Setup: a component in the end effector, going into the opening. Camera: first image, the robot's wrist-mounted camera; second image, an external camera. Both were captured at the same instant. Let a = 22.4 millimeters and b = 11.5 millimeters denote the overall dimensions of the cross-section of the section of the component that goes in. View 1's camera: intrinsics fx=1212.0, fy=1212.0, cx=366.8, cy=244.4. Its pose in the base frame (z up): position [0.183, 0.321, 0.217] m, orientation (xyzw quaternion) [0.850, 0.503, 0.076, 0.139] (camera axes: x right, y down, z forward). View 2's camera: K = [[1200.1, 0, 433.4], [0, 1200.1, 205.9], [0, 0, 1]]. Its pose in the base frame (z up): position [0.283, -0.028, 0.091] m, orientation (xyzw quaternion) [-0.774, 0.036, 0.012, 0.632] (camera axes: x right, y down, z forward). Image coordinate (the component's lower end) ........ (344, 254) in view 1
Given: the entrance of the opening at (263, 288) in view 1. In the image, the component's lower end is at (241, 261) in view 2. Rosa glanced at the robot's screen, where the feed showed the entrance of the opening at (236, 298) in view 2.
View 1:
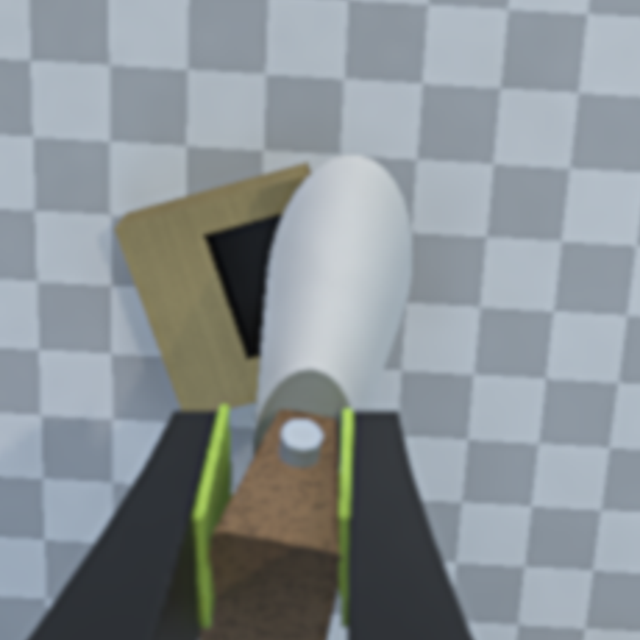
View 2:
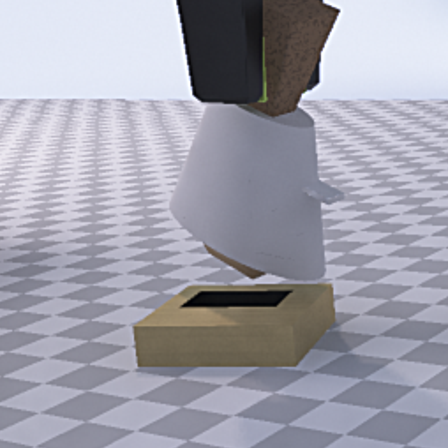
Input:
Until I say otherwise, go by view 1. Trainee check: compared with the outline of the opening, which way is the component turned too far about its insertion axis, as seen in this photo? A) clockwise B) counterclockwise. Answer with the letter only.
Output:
A

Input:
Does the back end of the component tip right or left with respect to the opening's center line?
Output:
Left

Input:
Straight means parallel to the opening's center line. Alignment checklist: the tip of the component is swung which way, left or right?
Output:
right

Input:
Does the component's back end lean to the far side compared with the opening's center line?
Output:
Yes

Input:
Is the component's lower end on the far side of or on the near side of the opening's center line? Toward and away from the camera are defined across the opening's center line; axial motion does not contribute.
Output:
Near side

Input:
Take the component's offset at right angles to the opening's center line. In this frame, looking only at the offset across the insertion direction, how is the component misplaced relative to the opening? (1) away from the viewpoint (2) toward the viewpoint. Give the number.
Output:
2

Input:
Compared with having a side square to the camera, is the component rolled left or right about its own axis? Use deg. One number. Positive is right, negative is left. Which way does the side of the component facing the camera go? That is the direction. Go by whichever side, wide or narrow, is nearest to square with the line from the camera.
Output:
-1.8

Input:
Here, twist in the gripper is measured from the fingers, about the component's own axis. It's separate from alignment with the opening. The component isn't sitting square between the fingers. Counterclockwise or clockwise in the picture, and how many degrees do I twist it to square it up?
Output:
Counterclockwise, 8.4°

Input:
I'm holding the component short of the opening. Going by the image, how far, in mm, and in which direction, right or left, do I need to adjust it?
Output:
13.1 mm, left

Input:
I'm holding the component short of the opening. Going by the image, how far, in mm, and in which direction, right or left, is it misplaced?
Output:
13.1 mm, right
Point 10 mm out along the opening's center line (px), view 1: (258, 308)
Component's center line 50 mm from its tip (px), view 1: (298, 468)
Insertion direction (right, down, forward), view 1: [0.01, -0.31, 0.95]
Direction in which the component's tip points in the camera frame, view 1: [0.12, -0.61, 0.79]
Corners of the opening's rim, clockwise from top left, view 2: (178, 307), (199, 291), (293, 290), (276, 306)
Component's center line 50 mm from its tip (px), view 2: (266, 88)
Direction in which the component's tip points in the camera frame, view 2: [-0.19, 0.88, 0.43]
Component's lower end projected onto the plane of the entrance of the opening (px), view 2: (243, 281)
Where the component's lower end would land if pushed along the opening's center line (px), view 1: (345, 244)

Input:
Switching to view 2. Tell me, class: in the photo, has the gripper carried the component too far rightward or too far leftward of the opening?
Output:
It has carried it too far rightward.

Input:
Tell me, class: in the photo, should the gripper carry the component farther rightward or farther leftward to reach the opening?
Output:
It should carry it farther leftward.
